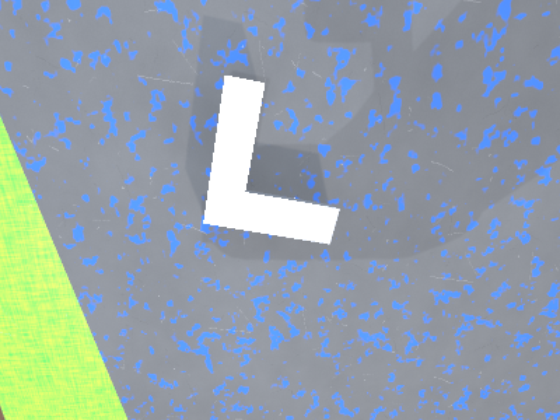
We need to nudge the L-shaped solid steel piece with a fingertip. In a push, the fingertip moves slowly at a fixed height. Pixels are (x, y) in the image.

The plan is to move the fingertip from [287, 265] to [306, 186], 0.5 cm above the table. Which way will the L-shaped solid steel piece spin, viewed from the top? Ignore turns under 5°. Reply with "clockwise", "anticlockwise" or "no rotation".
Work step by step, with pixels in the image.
In the image, it goes mostly up.
The center of mass is at [255, 183].
The push's line passes right of the center of mass.
Pushing up, right of the center of mass, turns it counterclockwise.
Answer: anticlockwise
